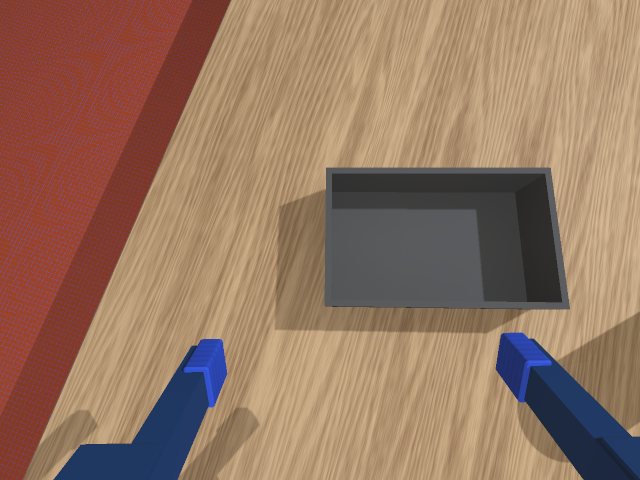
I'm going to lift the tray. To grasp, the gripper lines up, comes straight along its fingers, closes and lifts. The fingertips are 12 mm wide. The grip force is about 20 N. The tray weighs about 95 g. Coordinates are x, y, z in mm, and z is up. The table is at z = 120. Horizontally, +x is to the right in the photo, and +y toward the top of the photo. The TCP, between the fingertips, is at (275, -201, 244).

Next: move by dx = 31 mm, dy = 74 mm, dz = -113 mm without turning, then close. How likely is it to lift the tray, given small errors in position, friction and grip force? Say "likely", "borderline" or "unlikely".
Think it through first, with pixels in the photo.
Open fingertips: (322, 228) and (452, 225)
Their height above the table: 11 mm
Way in: clear.
The fingers overlap it by 36 mm from their tips.
Width at the pads: 4 mm
Once gripped, the pads press on it head-on.
Weight: about 95 g
Center of mass: (429, 242)
The pads can hold that.
Answer: likely

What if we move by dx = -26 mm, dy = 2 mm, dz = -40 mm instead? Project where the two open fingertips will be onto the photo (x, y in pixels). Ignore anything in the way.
(196, 340) and (396, 335)

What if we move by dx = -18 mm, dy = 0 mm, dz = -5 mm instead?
(180, 354) and (439, 349)

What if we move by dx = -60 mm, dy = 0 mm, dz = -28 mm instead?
(110, 347) and (324, 343)

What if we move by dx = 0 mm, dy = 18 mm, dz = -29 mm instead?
(247, 304) and (460, 299)
